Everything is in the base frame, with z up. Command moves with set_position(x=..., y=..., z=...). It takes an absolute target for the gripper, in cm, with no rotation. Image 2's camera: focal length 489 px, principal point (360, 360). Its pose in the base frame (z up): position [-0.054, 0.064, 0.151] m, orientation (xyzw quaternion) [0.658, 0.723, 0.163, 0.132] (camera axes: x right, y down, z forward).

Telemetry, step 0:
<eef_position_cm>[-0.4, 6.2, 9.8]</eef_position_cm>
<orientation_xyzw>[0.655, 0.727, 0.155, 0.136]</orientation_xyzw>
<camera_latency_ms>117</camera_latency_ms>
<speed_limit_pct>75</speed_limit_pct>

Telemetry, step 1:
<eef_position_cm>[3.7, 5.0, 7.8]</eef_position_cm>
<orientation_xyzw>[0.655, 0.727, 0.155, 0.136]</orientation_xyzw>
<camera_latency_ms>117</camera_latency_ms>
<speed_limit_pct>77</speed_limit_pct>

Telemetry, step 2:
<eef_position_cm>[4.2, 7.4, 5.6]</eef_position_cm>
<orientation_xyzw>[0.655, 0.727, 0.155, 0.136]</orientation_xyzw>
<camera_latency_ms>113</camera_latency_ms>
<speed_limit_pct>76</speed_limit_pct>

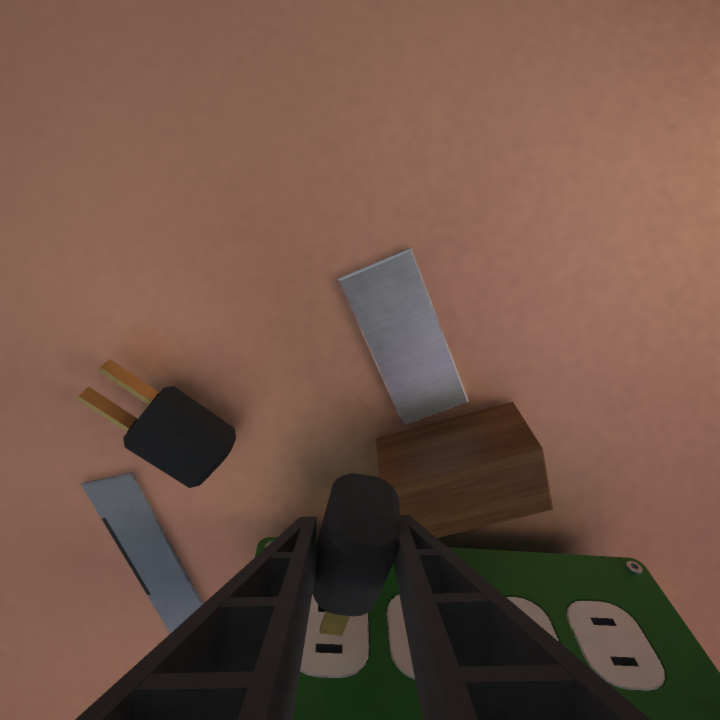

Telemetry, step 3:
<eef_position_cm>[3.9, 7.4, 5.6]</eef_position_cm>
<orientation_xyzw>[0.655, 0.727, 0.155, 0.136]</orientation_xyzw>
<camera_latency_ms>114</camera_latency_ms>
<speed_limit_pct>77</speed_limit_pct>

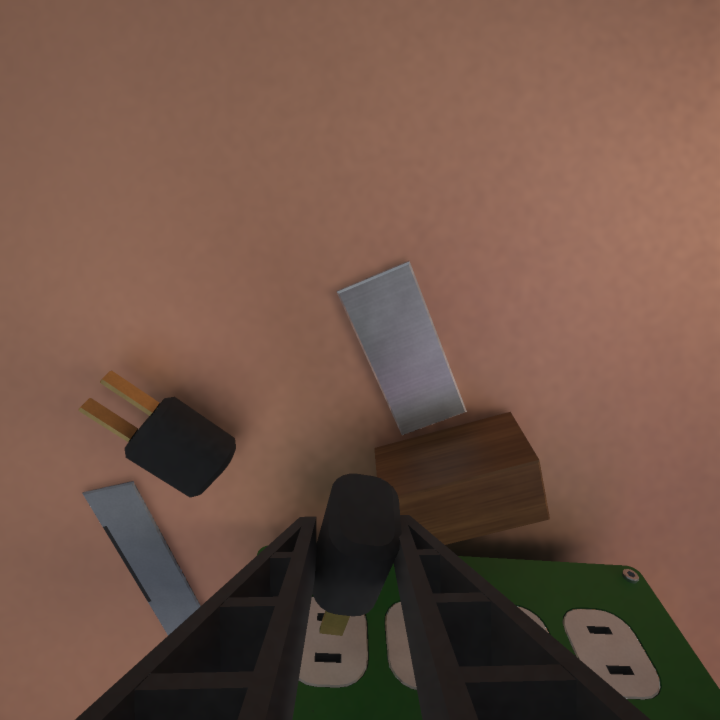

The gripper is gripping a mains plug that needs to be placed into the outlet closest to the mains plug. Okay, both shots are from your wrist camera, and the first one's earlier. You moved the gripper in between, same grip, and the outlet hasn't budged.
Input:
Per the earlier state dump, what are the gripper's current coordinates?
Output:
[3.9, 7.4, 5.6]
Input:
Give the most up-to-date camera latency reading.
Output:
114 ms
